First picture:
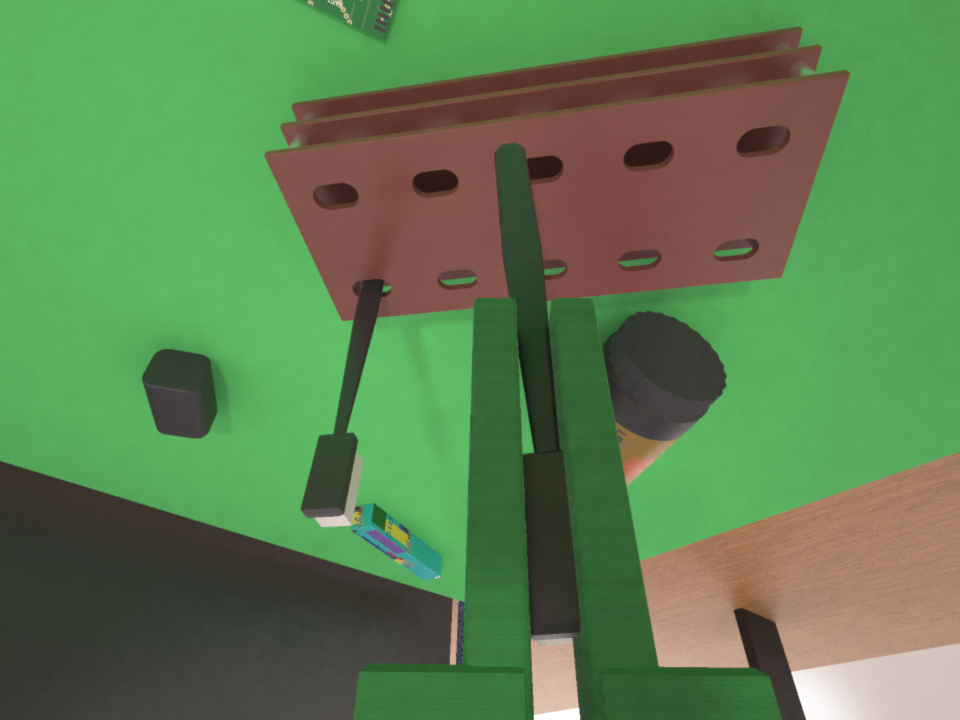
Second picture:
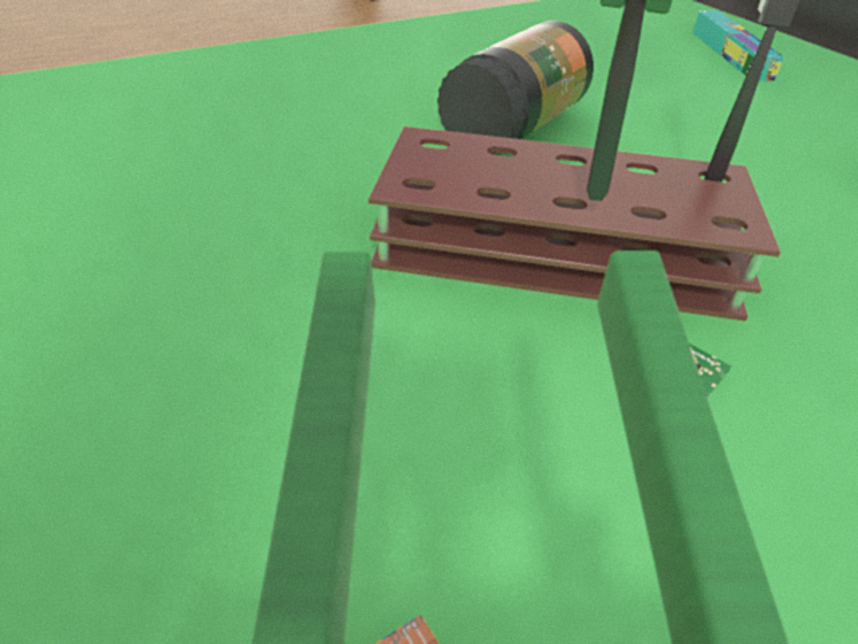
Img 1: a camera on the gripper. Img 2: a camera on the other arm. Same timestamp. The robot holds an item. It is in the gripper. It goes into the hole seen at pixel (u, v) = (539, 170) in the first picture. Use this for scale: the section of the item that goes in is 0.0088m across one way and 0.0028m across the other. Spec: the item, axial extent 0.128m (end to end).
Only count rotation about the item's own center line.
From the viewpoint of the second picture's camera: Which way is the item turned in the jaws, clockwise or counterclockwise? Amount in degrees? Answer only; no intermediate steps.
counterclockwise, 8°

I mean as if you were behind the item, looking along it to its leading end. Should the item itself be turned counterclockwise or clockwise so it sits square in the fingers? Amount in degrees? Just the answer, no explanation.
clockwise, 8°
